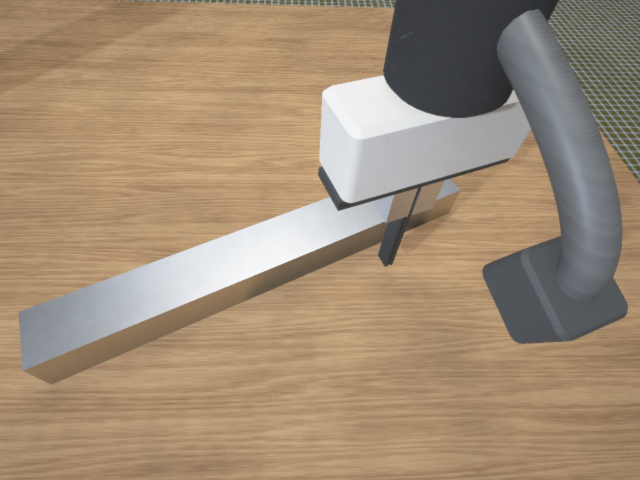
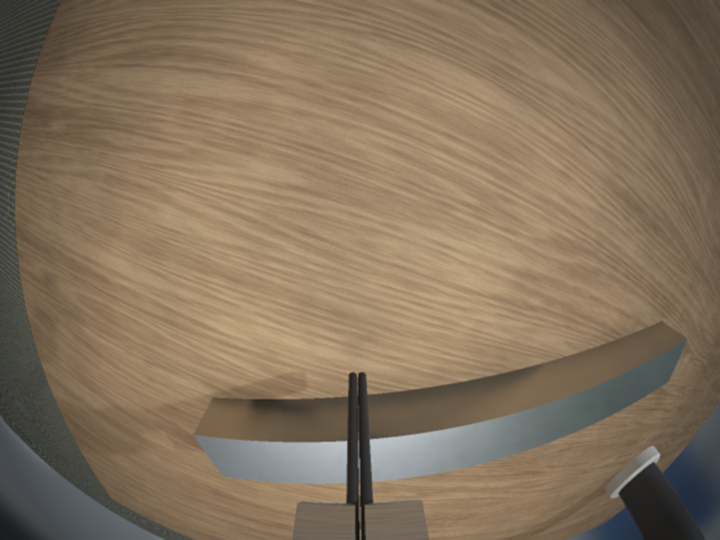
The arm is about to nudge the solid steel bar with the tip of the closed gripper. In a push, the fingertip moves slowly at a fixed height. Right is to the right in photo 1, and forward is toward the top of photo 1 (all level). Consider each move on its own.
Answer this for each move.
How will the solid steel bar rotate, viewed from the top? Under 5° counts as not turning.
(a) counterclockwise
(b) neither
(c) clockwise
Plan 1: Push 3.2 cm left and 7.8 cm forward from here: a
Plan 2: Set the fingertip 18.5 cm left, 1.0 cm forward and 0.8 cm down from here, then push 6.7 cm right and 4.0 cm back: a
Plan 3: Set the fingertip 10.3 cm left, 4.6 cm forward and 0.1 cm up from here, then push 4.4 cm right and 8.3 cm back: a
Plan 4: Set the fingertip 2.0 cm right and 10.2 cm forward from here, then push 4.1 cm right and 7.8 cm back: c
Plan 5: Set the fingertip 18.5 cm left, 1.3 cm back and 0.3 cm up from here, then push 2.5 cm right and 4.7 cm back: a
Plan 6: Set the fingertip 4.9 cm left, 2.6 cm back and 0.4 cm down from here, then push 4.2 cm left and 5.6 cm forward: a
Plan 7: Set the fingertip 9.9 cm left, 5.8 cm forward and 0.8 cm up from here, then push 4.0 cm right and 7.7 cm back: c
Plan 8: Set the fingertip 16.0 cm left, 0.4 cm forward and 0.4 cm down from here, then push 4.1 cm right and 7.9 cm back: a
